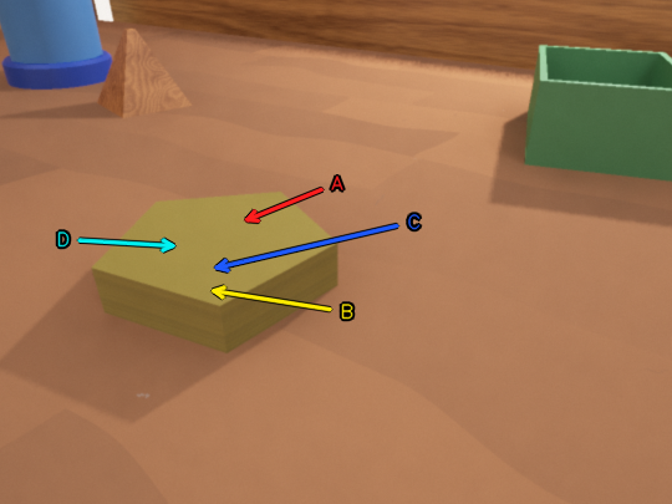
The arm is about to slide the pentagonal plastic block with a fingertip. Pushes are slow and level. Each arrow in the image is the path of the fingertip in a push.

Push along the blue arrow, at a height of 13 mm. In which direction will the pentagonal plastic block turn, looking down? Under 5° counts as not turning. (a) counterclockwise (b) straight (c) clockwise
c
